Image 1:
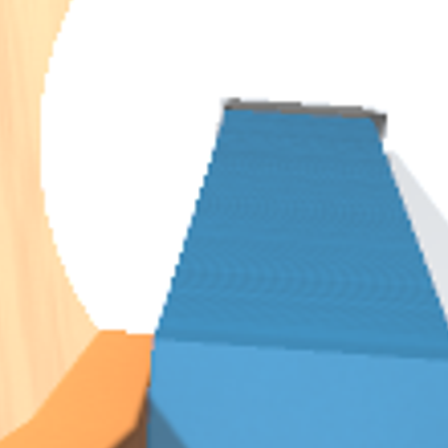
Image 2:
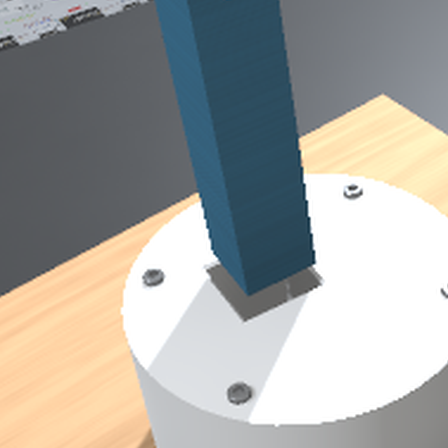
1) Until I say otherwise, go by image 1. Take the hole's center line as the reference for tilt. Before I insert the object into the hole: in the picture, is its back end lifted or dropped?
Dropped

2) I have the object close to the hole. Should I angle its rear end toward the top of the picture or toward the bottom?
Top

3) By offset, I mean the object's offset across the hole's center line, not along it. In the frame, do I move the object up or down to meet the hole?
down

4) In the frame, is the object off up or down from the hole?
up

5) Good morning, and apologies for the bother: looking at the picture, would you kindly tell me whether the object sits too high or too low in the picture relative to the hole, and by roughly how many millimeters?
Too high, by 1.5 mm

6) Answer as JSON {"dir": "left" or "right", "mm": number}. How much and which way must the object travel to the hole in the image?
{"dir": "right", "mm": 1.1}

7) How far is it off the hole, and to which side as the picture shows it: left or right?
1.1 mm to the left
